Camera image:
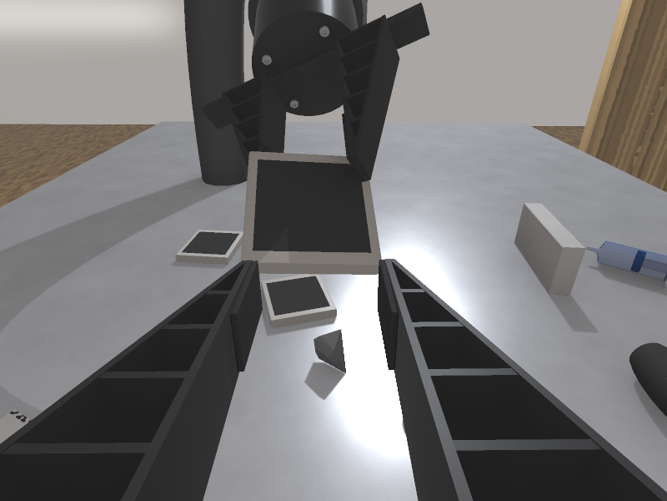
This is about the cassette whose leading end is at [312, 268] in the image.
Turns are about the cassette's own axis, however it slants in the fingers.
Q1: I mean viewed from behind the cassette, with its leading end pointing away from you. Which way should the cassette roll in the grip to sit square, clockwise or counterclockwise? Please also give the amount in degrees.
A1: 31° clockwise
